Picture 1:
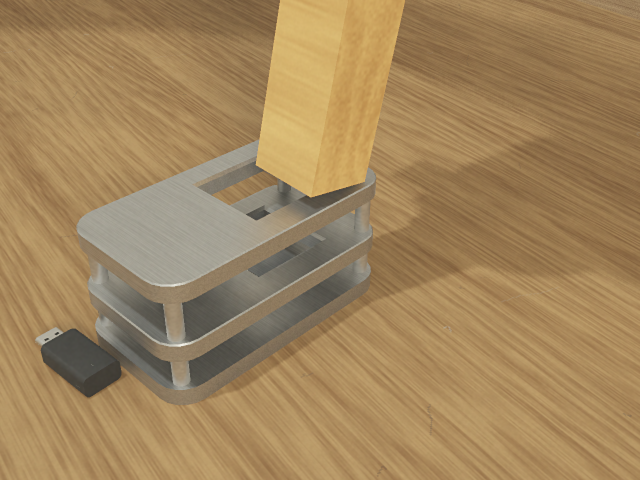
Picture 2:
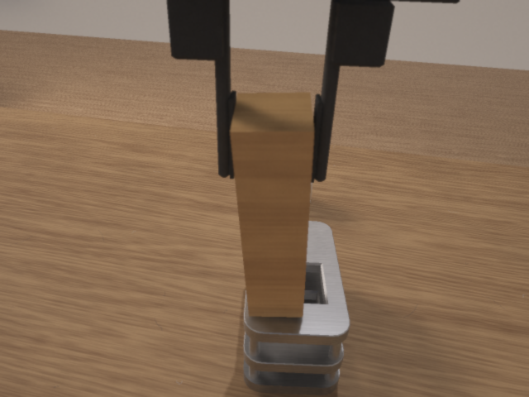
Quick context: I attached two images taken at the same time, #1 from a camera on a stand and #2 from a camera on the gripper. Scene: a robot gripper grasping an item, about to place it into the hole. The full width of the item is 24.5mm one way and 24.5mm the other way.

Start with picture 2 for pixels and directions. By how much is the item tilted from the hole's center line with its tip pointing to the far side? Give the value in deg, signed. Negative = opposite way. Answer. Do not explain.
10
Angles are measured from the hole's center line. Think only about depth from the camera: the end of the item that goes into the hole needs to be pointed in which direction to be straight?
Toward the camera
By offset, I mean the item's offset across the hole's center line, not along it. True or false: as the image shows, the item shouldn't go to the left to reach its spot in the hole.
True
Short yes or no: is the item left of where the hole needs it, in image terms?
Yes
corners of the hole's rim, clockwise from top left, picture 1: [196, 184], [262, 155], [322, 184], [256, 218]
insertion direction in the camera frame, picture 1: [-0.01, 0.83, 0.56]
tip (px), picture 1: [310, 173]
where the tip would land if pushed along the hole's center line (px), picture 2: [275, 298]
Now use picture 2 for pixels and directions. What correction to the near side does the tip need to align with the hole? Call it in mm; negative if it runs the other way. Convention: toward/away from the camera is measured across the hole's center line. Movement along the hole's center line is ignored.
-13.3
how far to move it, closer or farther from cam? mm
farther, 13.3 mm
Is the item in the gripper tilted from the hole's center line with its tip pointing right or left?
right
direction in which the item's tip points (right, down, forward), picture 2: [0.03, 0.75, 0.66]
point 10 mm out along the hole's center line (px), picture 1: [258, 156]
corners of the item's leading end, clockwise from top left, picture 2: [252, 273], [301, 273], [303, 317], [248, 316]
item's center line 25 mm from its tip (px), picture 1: [324, 97]
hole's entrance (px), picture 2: [295, 281]
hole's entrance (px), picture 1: [259, 184]
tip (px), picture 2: [276, 293]
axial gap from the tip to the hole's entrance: 3.0 mm
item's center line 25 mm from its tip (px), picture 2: [275, 259]
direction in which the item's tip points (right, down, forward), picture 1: [-0.17, 0.86, 0.47]
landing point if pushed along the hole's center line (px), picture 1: [310, 181]
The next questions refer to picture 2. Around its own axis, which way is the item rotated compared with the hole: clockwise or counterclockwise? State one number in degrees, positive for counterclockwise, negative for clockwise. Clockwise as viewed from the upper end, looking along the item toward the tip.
-1
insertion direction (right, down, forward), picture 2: [-0.03, 0.85, 0.52]
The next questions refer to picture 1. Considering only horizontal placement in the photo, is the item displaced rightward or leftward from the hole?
It's displaced rightward.
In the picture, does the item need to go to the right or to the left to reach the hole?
It needs to go to the left.
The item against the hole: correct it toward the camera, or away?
toward the camera
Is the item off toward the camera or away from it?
away
